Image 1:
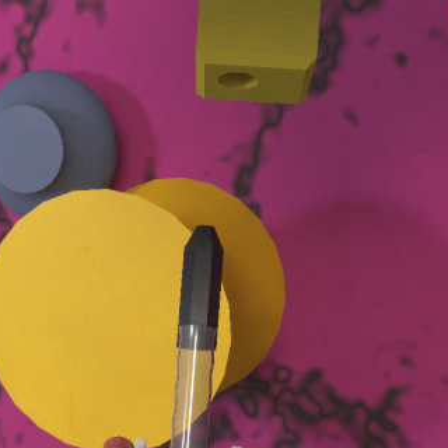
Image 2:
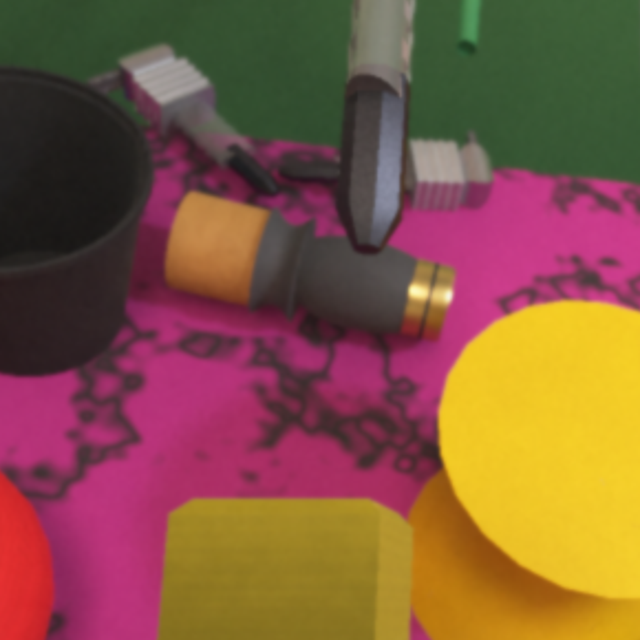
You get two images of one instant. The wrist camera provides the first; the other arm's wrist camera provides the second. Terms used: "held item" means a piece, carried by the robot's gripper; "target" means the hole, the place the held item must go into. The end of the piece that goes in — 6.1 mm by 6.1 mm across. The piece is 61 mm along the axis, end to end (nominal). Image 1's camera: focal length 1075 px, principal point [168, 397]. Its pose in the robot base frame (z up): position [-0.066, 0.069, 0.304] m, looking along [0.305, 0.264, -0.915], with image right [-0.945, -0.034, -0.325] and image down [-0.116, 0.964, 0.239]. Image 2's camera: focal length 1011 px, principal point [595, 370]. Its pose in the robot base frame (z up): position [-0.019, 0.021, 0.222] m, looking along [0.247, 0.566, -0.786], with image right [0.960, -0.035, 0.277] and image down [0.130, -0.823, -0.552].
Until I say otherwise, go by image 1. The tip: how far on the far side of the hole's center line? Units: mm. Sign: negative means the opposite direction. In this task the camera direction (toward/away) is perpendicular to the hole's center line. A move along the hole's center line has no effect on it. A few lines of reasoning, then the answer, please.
Image 1: tip at [205, 226], hole at [238, 80]
Image 2: tip at [366, 249], hole at [324, 505]
Let g be the gap along the axis, d the offset away from image 1's camera, and s the offset to the right in image 1
s ≈ -3.3 mm
In image 1 it looks 21.6 mm out along the axis: 0.92 g + 0.38 d = 21.6
In image 2 it looks 24.6 mm out along the axis: 1.0 g - 0.09 d - 0.02 s = 24.6
Solving: g = 24.3 mm, d = -2.1 mm
Final answer: -2.1
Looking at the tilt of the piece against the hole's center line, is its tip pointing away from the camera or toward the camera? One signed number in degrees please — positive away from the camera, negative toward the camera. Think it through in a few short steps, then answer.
If it were straight, the piece would be seen about 75° from end-on
It's seen about 79° from end-on
Its rear end leans 79 - 75 = 4° away from the camera, so its tip points toward the camera
Final answer: -4
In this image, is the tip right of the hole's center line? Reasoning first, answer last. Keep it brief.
Tip at [205, 226], hole at [238, 80]
Gap along the axis ≈ 24.4 mm
Pushed straight in, it lands at [217, 73]
Its miss has a component of 21.1 px left
Scale that way ≈ 6.41 px/mm
Offset = 21.1 / 6.41 = 3.3 mm
Final answer: No
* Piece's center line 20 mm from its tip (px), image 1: [195, 357]
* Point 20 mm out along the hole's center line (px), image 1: [228, 204]
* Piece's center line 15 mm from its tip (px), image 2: [376, 113]
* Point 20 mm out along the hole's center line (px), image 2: [336, 300]
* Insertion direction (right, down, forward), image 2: [0.00, 0.97, -0.23]
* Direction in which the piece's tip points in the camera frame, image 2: [0.00, 0.95, -0.30]
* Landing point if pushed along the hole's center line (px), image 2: [353, 502]
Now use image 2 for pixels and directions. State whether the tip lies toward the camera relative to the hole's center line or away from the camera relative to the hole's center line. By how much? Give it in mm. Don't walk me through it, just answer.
Toward, 3.1 mm
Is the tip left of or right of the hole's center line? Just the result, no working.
Right
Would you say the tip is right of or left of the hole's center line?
Right
